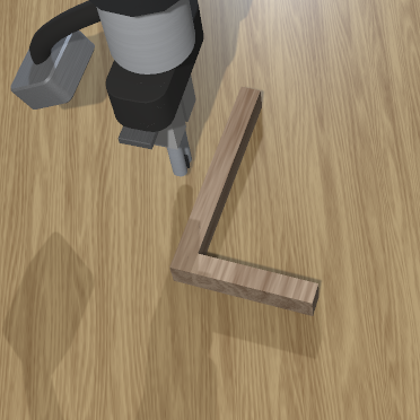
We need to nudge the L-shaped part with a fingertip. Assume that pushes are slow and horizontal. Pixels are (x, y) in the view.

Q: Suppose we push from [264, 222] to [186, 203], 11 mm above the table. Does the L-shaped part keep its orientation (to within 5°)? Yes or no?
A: Yes
